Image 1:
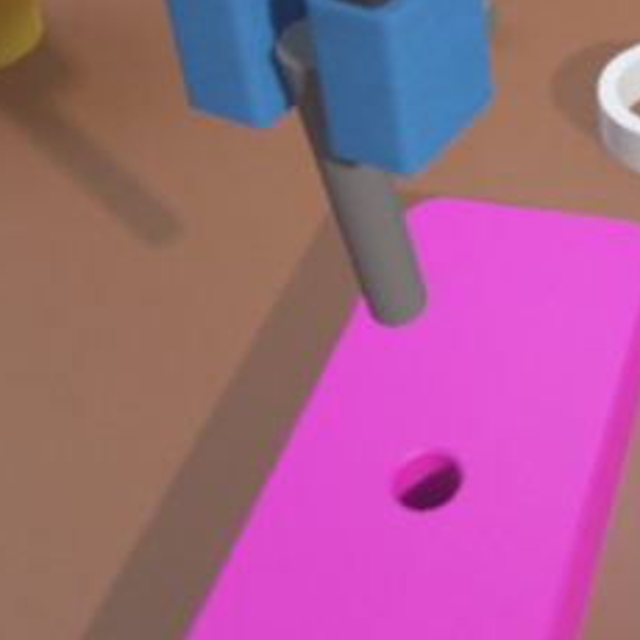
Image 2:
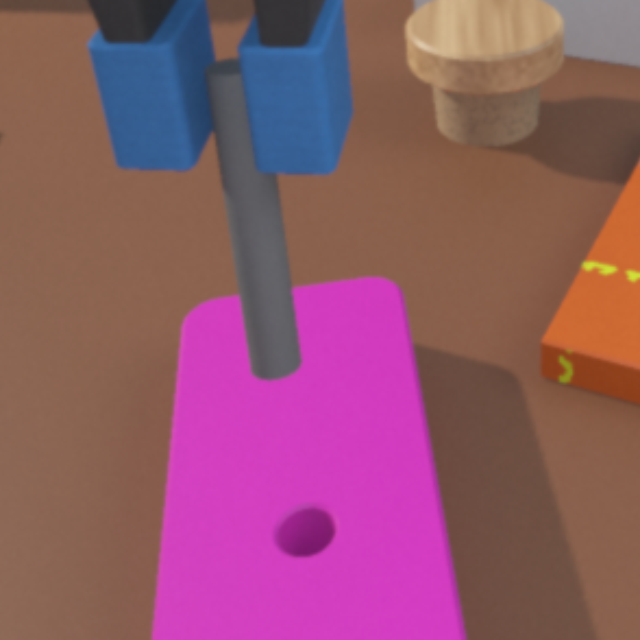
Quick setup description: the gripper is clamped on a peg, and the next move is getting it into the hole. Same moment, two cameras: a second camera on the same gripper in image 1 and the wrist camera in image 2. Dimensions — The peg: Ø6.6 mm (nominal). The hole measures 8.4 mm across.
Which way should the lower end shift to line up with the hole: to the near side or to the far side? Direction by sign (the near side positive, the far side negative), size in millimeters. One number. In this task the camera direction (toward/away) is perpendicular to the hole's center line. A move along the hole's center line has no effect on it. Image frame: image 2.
0
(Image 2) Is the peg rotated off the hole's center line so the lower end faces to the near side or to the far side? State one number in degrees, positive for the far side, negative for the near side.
-9
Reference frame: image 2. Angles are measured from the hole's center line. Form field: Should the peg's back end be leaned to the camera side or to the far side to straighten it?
The back end should be leaned 9° to the camera side.
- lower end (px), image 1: (398, 302)
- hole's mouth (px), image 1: (426, 479)
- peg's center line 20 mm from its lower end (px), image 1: (361, 189)
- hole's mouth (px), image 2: (306, 529)
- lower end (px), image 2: (276, 365)
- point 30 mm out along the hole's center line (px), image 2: (283, 374)
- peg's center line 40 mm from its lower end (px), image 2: (234, 75)
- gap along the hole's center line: 32 mm
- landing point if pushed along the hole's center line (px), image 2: (302, 531)
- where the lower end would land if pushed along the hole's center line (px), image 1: (432, 477)
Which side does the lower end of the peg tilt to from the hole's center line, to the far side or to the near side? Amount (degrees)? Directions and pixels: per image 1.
far side, 8°
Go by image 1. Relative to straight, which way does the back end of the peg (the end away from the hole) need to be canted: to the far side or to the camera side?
Far side
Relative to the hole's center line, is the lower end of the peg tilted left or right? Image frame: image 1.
right
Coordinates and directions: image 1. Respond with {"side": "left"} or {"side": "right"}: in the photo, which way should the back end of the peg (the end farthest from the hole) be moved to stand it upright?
{"side": "right"}
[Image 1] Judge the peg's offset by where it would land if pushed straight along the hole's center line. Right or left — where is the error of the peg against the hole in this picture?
Right
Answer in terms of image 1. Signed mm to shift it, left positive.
1 mm
